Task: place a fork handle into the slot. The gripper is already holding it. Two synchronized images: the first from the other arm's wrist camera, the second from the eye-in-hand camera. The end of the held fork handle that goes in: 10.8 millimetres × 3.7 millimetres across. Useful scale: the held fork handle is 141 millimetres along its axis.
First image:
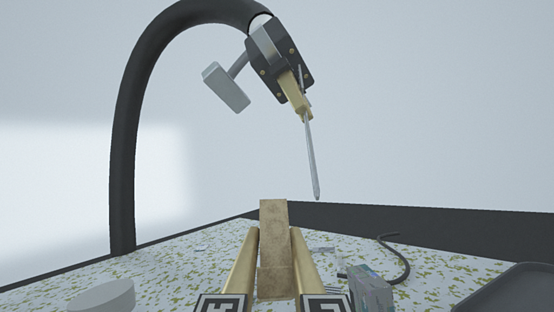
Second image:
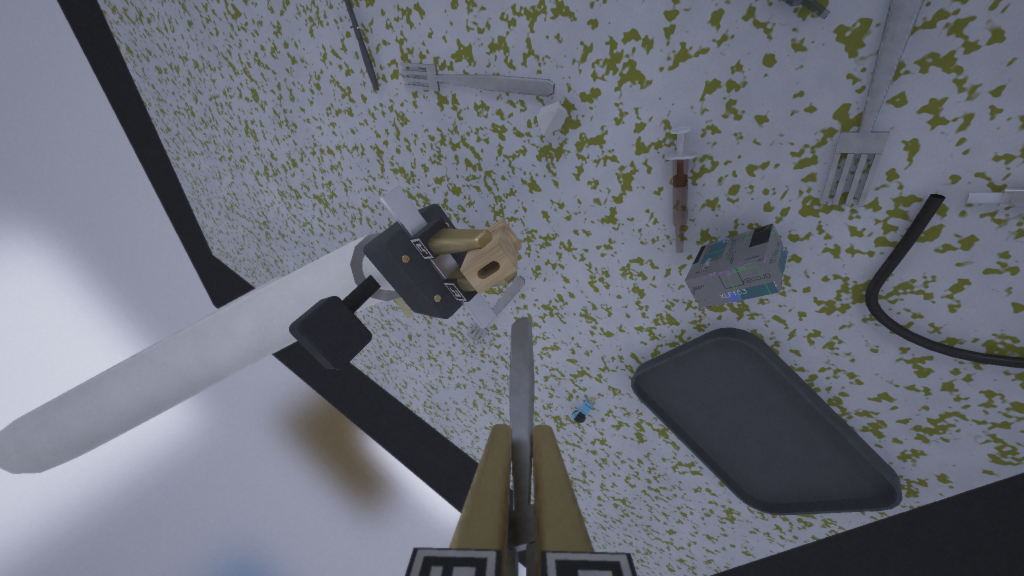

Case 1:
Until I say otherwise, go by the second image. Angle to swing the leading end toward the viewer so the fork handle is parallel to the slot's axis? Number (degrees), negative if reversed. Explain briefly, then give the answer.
If it were straight, the fork handle would be seen about 27° from end-on
It's seen about 29° from end-on
Its tail end leans 29 - 27 = 2° away from the viewer, so its leading end points toward the viewer
So: -2

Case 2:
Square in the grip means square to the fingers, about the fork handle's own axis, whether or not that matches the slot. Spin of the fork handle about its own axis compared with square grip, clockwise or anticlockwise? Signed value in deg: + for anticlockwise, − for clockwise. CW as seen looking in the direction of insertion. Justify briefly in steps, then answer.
Across its leading end, its midline runs from (515, 322) to (527, 317)
Square in the fingers, that would run from (515, 320) to (527, 320)
So it's rolled about 26° anticlockwise
So: 26

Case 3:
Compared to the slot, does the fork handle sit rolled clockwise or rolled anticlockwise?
clockwise

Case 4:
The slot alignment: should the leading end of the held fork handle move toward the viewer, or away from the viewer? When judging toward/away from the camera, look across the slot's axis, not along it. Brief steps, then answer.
The second image: leading end at (521, 320), slot at (488, 270)
The first image: leading end at (317, 198), slot at (272, 207)
Let g be the gap along the axis, d the offset away from the second image's camera, and s the offset to the right in the second image
s ≈ 18.8 mm
In the second image it looks 20.8 mm out along the axis: 0.36 g + 0.93 d - 0.13 s = 20.8
In the first image it looks 3.8 mm out along the axis: 0.92 g + 0.24 d - 0.32 s = 3.8
Solving: g = 4.6 mm, d = 23.2 mm
So: toward
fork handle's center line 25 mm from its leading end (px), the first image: (312, 166)
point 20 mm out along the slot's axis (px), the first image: (270, 179)
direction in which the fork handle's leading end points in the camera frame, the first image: [0.02, 0.81, -0.59]
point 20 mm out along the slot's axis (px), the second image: (484, 285)
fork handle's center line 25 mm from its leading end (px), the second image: (521, 347)
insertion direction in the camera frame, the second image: [0.03, -0.39, 0.92]
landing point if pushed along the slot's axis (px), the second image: (521, 316)
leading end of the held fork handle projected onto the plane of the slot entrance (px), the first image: (318, 205)

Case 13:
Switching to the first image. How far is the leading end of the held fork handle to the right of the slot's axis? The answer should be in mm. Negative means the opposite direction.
29.6

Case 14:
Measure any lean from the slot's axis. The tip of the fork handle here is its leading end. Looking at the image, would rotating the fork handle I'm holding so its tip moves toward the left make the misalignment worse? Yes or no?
Yes

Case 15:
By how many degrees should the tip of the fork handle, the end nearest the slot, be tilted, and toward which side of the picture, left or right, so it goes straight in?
2° to the right
